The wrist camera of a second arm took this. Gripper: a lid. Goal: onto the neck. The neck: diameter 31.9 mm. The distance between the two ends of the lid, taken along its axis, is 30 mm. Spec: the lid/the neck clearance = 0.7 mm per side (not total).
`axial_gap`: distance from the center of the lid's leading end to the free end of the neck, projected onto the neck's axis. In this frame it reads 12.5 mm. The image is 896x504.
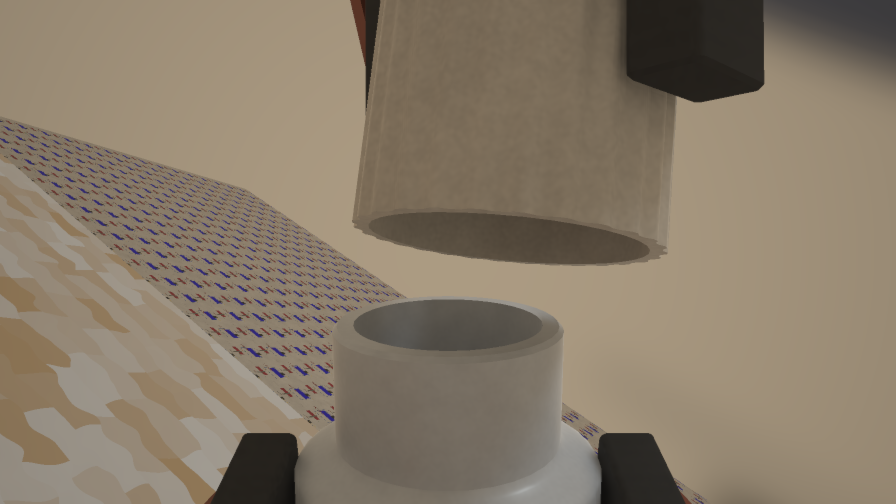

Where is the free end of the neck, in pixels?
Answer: (448, 321)
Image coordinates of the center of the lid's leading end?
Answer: (505, 242)
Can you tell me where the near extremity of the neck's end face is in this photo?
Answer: (442, 356)
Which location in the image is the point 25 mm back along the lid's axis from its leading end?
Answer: (524, 47)
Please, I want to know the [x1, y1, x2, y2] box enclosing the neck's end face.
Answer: [336, 296, 559, 356]
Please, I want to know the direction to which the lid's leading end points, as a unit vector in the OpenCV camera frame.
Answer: [-0.11, 0.99, -0.13]
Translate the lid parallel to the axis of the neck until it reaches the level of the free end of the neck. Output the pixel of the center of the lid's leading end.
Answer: (504, 342)
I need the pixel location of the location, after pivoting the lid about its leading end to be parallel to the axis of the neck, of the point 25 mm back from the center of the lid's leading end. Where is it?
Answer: (509, 26)
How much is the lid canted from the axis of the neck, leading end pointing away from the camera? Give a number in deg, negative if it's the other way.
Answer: -17.0
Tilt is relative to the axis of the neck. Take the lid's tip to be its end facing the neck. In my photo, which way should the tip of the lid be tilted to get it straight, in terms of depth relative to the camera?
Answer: Away from the camera
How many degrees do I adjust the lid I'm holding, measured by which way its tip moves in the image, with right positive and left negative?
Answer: 5.4°
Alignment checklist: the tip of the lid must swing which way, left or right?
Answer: right
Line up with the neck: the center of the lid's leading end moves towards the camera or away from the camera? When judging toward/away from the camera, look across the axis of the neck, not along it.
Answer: Away
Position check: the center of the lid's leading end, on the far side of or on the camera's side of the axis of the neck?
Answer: Camera's side
